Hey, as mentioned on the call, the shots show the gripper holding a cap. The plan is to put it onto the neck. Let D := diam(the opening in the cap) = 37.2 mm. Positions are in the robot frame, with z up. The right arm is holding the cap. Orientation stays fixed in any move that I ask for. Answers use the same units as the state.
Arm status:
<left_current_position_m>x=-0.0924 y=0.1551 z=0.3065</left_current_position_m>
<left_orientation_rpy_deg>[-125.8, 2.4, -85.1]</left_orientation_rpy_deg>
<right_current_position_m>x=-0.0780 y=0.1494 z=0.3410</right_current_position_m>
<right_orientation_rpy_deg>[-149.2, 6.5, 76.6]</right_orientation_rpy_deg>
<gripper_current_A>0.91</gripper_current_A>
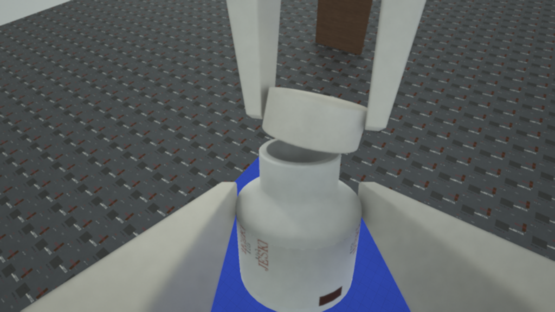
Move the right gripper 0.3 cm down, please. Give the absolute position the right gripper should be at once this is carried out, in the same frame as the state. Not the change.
x=-0.0780 y=0.1494 z=0.3380
